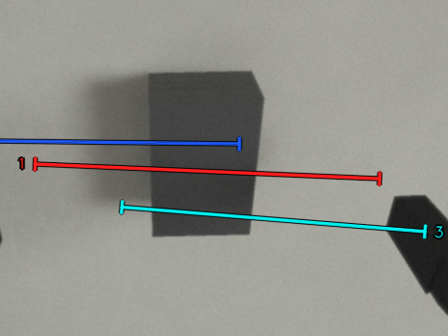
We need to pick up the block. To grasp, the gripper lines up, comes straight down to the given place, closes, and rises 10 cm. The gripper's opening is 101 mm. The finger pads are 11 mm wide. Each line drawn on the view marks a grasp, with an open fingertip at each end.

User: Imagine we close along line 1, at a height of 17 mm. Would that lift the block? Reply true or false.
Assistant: true
